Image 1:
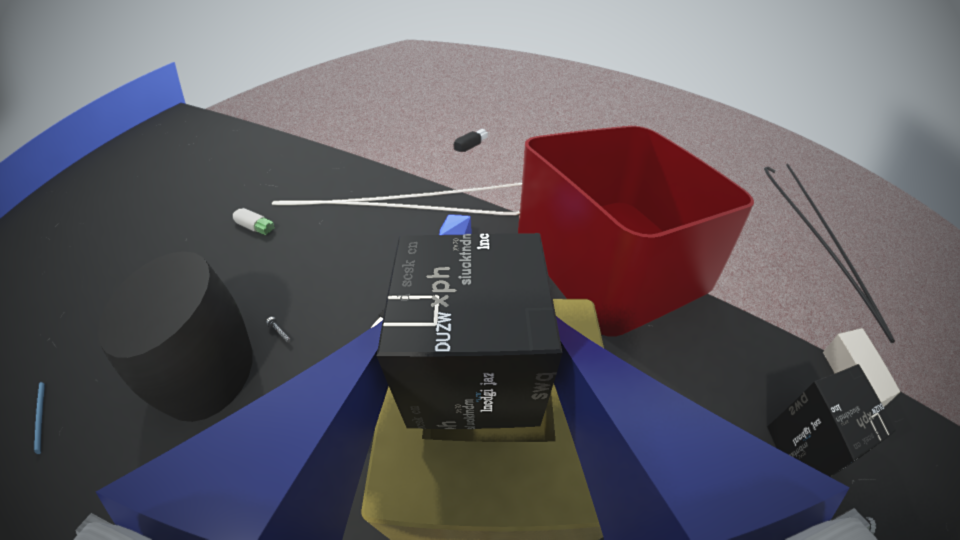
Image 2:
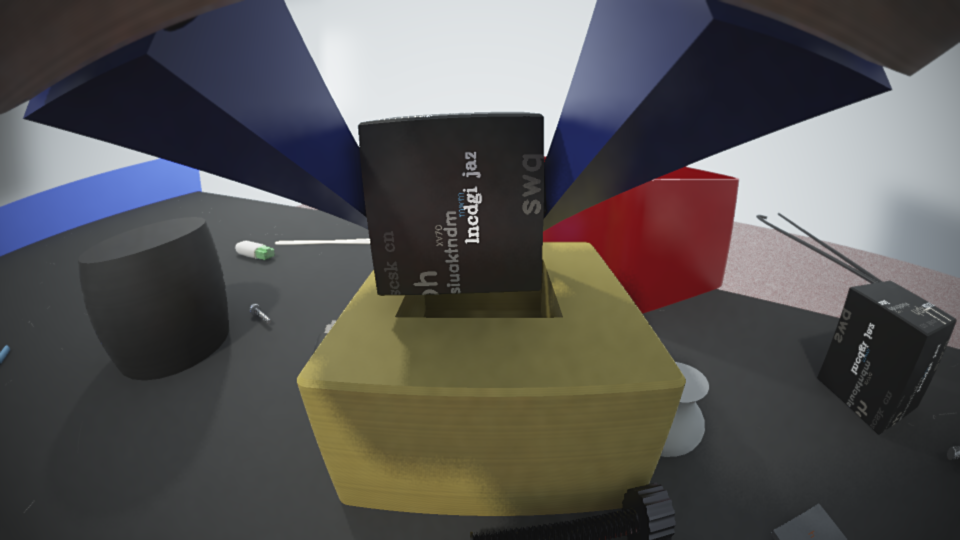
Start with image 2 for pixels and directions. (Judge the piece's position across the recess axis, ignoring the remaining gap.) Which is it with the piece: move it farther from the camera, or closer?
Move it closer to the camera, 1.5 mm.

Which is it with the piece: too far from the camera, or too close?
Too far from the camera, 1.5 mm.

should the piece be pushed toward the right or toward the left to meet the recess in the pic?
toward the right

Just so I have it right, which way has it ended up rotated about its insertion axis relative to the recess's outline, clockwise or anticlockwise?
Anticlockwise

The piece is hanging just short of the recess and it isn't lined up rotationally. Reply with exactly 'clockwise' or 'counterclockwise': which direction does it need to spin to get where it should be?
clockwise

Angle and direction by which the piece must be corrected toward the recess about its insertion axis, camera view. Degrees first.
2.4° clockwise

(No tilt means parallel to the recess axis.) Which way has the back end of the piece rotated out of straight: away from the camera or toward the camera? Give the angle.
Toward the camera, 2.1°

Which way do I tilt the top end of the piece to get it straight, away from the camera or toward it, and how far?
Away from the camera, 2.1 degrees
